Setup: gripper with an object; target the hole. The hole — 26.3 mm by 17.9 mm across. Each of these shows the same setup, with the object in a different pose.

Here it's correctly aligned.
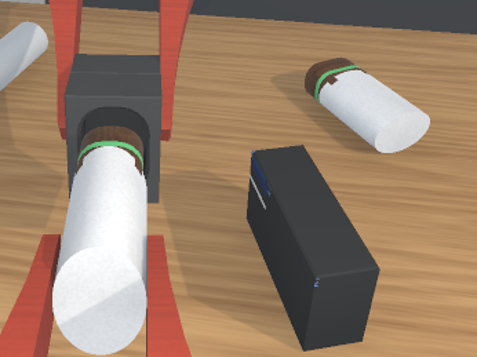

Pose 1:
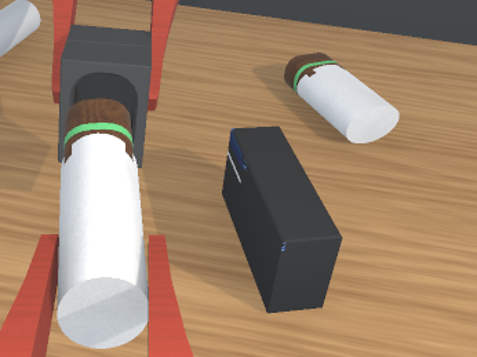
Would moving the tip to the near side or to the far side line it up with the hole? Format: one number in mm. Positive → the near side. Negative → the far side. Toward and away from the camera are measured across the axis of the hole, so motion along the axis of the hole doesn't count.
-7
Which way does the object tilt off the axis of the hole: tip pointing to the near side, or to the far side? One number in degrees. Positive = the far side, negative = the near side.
-16
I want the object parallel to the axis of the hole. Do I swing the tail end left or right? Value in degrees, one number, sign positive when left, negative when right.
7
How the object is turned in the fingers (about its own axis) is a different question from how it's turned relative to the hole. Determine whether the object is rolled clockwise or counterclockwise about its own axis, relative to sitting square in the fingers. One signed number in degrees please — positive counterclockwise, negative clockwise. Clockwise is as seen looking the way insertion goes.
-1
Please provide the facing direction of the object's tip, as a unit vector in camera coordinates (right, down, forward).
[-0.10, -0.69, 0.72]

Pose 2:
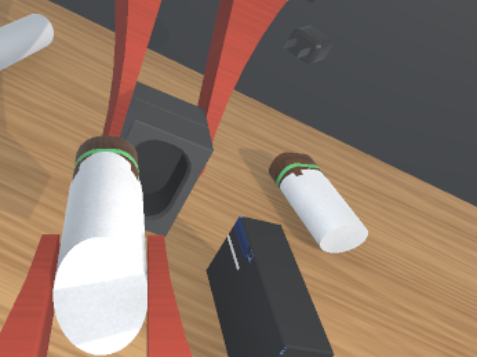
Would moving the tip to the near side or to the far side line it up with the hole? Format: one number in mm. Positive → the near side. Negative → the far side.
-12
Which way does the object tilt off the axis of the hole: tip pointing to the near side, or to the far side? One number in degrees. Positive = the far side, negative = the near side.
4
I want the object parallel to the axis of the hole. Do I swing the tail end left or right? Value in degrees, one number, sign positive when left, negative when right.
1
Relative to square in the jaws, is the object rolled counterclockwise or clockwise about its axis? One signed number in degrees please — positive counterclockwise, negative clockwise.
0
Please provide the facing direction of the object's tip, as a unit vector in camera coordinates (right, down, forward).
[-0.07, -0.37, 0.93]

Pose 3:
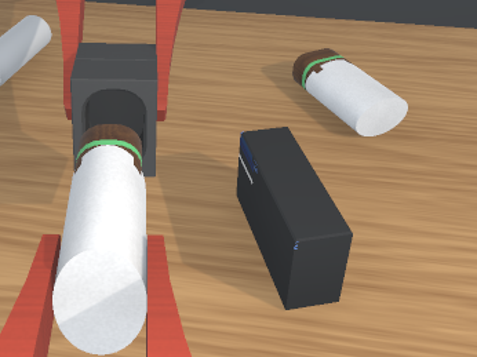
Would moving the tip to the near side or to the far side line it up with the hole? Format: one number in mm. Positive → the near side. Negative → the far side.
-5
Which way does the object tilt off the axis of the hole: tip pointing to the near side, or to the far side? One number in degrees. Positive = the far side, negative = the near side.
-1
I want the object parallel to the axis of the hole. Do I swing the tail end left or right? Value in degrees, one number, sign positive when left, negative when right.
0
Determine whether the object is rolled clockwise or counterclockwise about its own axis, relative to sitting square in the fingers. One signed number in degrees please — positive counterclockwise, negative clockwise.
0
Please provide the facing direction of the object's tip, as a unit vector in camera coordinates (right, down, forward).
[-0.04, -0.47, 0.88]

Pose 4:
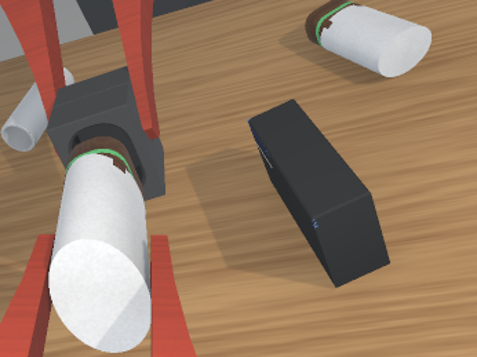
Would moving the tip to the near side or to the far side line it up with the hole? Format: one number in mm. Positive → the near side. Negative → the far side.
-10
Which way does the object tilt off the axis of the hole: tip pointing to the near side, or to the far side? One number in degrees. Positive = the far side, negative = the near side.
6
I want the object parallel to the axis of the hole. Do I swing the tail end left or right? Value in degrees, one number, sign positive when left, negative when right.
2
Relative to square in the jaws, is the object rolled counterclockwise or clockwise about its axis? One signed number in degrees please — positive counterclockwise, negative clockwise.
21
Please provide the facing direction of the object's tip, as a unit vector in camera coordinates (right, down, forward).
[-0.07, -0.36, 0.93]

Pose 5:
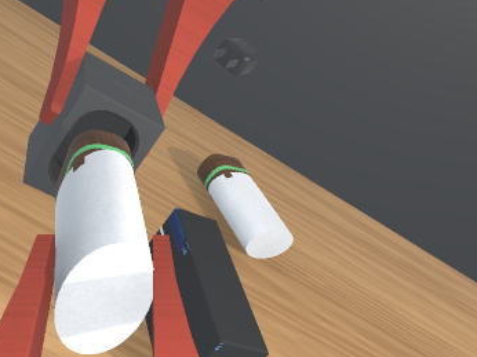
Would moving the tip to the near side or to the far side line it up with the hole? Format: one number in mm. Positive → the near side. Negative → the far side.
0
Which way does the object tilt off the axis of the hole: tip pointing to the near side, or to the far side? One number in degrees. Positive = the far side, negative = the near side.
-1
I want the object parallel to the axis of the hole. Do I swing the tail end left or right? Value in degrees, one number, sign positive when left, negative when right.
1
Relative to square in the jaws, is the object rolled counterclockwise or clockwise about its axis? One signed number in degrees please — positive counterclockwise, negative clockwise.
-20
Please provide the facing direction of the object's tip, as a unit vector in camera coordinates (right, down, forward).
[-0.15, -0.42, 0.90]

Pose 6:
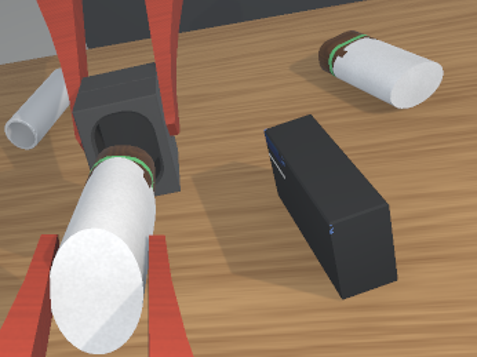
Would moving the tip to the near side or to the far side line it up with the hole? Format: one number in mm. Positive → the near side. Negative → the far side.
-3
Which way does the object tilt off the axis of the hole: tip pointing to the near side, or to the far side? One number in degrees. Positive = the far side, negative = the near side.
6
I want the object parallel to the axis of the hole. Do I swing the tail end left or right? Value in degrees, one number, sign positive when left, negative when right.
-4
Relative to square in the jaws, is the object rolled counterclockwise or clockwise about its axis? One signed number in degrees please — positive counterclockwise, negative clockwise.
0
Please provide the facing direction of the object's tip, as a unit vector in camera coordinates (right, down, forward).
[0.04, -0.29, 0.96]

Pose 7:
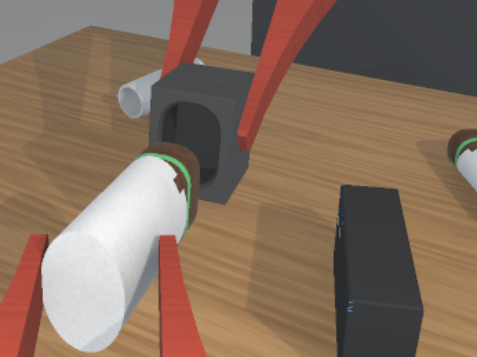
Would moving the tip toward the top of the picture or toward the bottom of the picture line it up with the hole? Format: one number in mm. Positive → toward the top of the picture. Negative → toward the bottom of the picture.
1
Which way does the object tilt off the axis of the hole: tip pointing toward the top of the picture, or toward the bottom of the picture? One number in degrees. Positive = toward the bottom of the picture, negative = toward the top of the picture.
0
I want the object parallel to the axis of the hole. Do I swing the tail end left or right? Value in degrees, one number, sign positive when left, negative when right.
1
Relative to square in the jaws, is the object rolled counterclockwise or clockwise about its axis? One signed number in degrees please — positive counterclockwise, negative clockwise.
-1
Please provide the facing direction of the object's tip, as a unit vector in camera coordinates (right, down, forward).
[0.34, -0.32, 0.88]
